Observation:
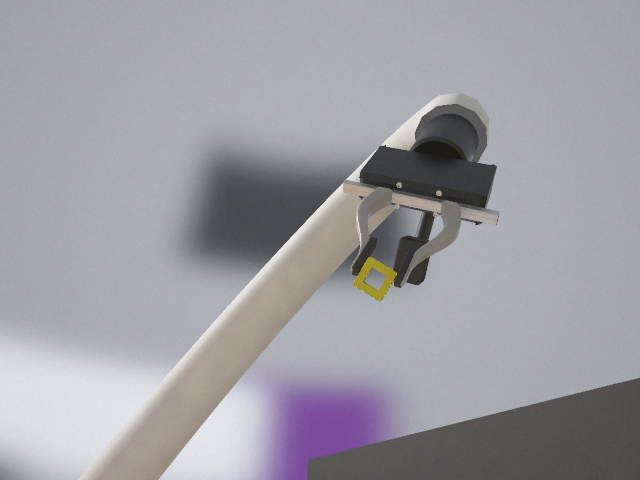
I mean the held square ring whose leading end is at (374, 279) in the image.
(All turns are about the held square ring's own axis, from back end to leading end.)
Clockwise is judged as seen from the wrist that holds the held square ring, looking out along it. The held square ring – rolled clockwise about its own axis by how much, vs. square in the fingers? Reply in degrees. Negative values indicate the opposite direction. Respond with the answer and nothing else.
-17

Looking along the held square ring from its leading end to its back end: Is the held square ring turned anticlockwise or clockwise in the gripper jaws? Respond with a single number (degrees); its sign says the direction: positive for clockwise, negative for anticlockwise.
17
